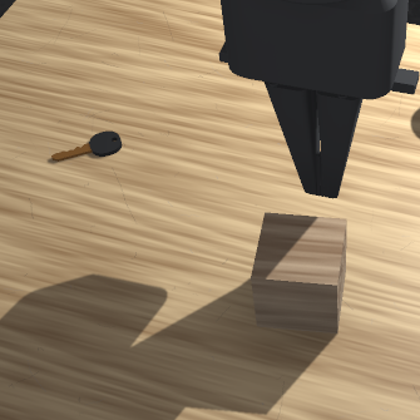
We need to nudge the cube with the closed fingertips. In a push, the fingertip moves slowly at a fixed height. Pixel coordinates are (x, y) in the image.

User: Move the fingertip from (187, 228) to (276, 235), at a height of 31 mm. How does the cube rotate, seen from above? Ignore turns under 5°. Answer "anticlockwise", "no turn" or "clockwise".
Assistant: clockwise
